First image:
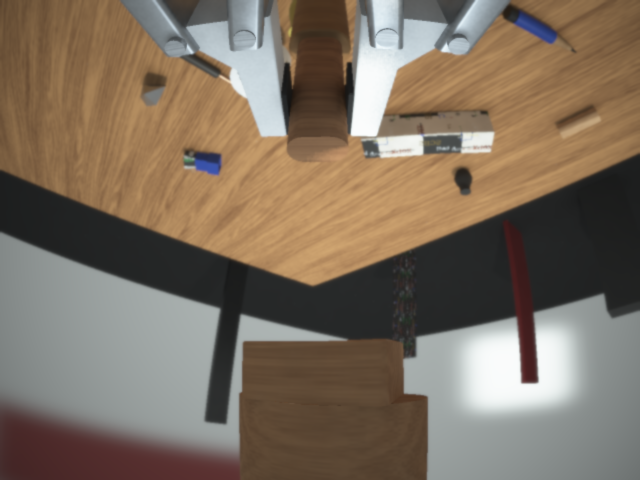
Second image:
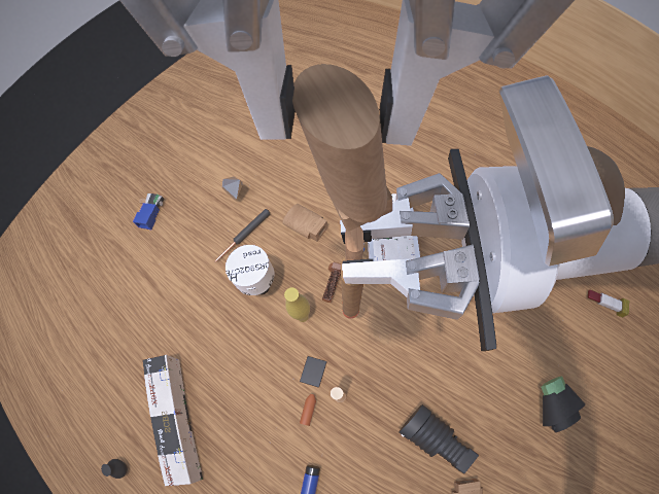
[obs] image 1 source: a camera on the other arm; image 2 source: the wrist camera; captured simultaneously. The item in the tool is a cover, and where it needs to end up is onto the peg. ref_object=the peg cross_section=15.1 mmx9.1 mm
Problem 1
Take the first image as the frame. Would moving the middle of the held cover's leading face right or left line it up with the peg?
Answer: left

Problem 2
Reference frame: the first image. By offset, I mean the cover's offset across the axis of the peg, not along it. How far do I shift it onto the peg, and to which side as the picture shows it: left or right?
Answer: 2.3 mm to the left
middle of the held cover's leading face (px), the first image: (327, 343)

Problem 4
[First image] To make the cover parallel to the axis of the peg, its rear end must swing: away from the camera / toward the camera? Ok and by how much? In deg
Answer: toward, 8°

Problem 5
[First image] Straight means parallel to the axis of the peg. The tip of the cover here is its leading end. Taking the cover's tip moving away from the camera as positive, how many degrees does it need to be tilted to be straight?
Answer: 8°
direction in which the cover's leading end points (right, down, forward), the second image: [0.17, 0.35, 0.92]
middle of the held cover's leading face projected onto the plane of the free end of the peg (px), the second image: (354, 242)

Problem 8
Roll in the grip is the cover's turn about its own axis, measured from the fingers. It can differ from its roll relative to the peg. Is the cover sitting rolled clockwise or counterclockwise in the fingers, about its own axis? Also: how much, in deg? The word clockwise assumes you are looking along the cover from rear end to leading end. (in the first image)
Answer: counterclockwise, 25°
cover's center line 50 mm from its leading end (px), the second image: (333, 101)
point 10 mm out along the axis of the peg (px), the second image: (354, 229)
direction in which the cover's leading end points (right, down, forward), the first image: [0.00, -0.95, 0.32]
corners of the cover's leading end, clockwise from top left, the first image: (239, 340), (386, 338), (404, 342), (288, 345)
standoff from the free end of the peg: 0.0457 m
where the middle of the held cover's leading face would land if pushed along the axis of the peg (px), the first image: (327, 150)
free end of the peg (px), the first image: (317, 149)
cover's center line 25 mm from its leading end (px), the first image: (327, 475)
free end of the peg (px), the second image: (354, 238)

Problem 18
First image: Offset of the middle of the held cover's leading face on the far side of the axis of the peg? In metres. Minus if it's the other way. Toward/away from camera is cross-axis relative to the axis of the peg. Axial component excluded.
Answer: +0.0001
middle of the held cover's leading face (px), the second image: (356, 195)
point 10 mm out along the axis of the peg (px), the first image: (316, 182)

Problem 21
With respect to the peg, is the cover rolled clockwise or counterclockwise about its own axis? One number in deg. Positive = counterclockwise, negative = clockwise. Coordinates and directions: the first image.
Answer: +21
